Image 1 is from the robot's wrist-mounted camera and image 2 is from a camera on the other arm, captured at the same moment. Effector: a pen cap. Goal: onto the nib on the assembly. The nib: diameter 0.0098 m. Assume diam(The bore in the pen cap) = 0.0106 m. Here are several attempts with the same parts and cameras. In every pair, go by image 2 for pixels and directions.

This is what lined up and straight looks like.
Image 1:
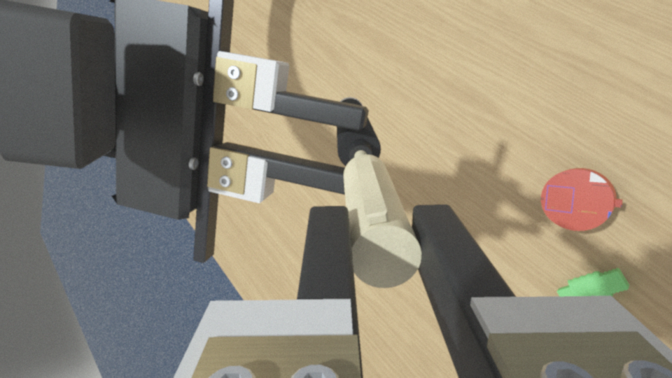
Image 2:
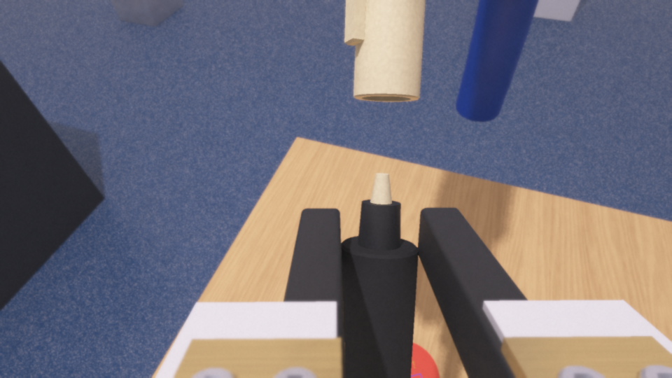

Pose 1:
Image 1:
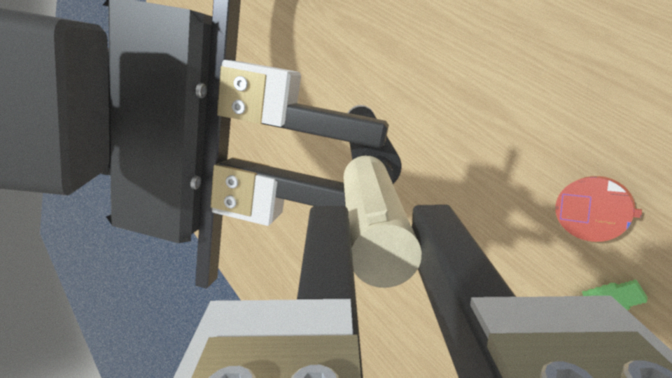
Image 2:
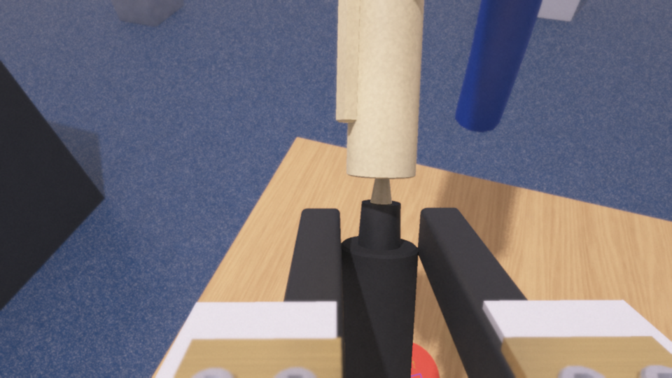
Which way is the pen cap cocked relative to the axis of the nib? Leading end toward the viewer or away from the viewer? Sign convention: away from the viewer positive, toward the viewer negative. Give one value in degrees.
0

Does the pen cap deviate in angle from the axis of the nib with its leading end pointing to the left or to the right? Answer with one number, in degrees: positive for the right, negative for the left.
+1

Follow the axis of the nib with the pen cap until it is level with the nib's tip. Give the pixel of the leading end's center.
(380, 176)

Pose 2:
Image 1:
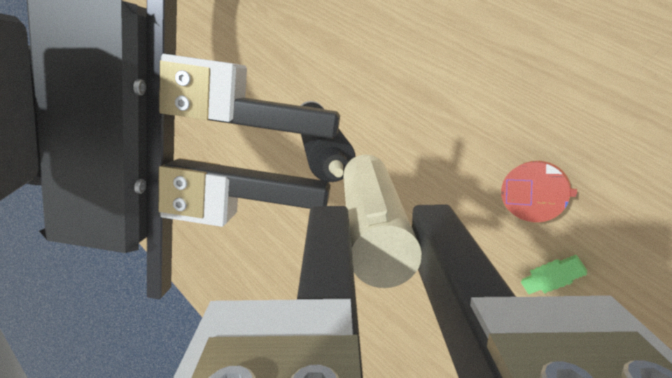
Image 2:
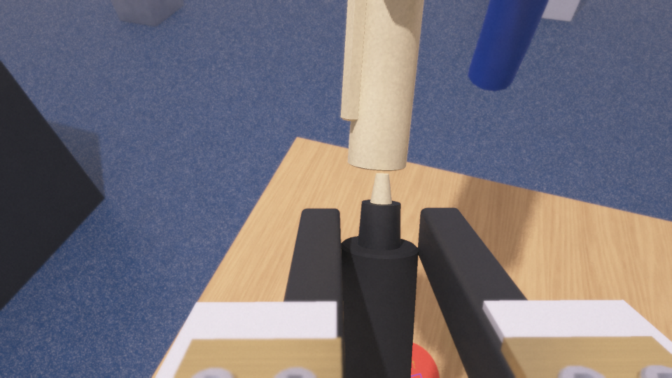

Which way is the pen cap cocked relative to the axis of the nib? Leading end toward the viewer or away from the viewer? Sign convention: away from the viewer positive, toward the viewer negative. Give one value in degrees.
+7

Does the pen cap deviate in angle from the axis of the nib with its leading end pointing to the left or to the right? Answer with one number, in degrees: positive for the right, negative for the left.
-2

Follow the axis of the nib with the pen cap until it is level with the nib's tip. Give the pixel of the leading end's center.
(376, 170)

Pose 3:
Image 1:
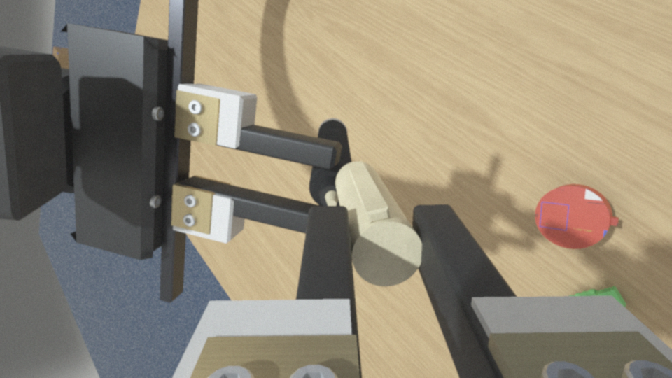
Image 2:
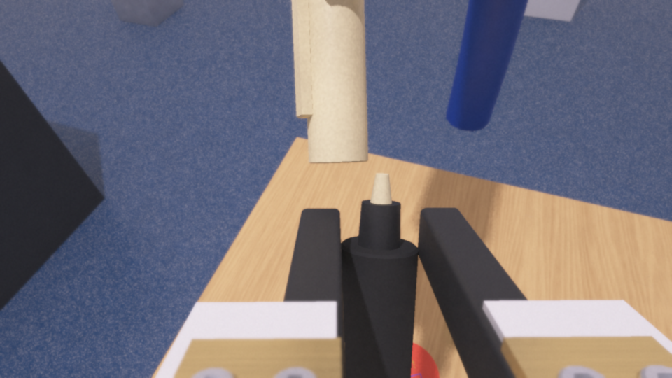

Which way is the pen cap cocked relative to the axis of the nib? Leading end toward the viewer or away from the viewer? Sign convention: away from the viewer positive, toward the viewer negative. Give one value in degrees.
-2

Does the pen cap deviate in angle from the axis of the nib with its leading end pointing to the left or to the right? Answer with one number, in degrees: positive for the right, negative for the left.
+4

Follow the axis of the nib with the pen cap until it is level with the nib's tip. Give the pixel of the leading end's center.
(338, 170)

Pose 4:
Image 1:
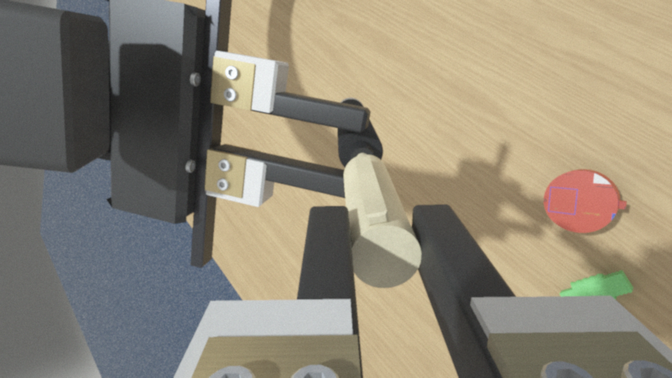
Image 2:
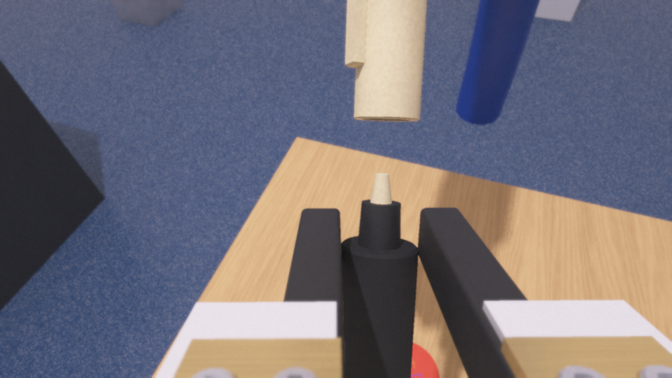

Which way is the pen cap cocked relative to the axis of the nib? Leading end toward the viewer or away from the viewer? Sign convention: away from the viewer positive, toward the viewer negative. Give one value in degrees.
0

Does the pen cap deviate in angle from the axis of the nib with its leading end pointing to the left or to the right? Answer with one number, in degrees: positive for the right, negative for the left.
0

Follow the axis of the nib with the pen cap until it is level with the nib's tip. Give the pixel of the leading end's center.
(383, 174)

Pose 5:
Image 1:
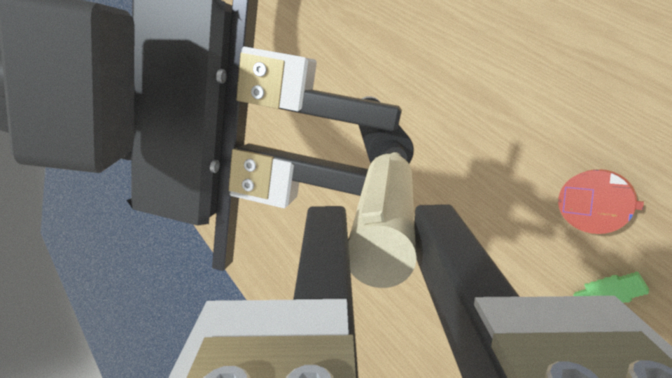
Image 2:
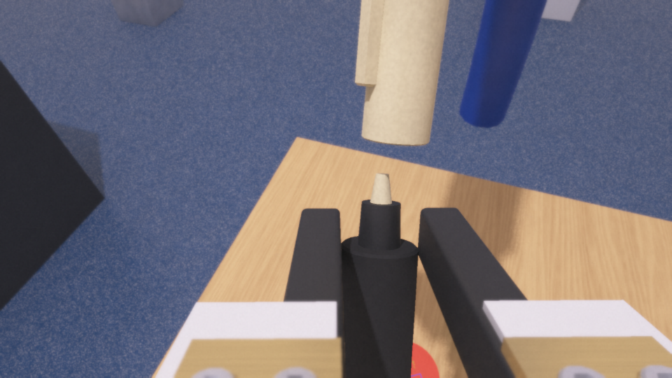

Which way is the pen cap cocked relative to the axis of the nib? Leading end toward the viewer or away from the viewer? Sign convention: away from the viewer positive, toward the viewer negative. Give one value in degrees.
+9

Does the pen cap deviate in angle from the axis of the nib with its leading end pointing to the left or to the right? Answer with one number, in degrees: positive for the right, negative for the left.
-3

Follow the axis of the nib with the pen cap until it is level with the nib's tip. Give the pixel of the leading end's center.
(393, 175)
